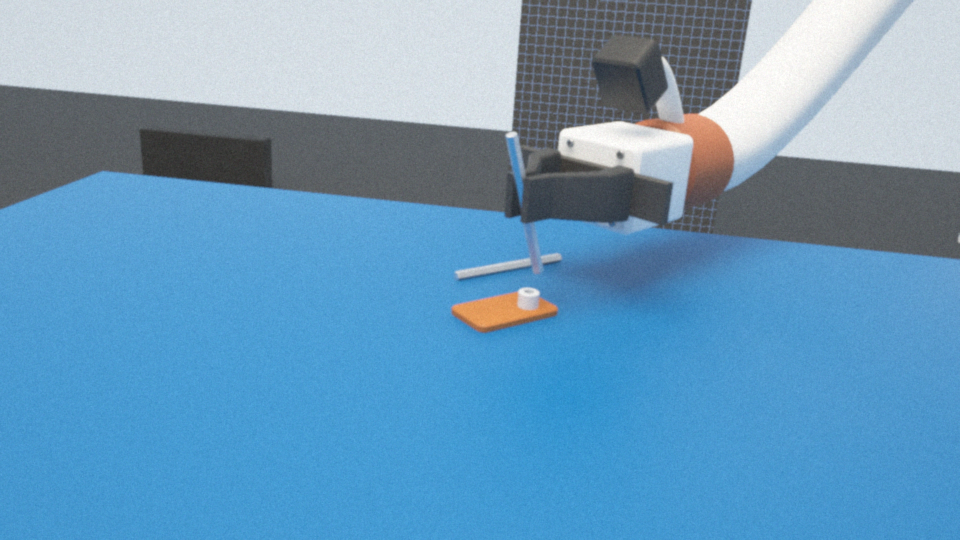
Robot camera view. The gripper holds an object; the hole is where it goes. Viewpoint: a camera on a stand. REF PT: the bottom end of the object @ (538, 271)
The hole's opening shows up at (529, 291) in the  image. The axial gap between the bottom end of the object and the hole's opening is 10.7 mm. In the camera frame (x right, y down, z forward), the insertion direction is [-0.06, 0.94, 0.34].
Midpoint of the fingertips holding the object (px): (517, 198)
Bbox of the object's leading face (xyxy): [532, 268, 543, 274]
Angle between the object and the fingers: 107°
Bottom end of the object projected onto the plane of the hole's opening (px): (536, 290)
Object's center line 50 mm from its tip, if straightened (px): (546, 180)
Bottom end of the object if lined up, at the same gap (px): (530, 272)

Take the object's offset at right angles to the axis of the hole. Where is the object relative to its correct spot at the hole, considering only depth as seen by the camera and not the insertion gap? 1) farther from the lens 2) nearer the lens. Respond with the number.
1

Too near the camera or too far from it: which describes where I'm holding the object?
Too far from it.

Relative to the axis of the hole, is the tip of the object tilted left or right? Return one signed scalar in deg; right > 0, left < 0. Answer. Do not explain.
14

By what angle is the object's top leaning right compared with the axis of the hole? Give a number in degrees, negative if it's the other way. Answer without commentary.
-14

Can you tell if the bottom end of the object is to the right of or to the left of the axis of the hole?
Right

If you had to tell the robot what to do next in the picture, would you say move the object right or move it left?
I'd say move it left.

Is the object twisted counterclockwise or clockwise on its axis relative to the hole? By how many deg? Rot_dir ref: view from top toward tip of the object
Can't tell exactly from this view: somewhere between 7° clockwise and 34° counterclockwise. I'd look again from closer, or from another side.

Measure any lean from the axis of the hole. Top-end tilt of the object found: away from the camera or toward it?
The top end is tilted 11° toward the camera.

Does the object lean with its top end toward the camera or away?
toward
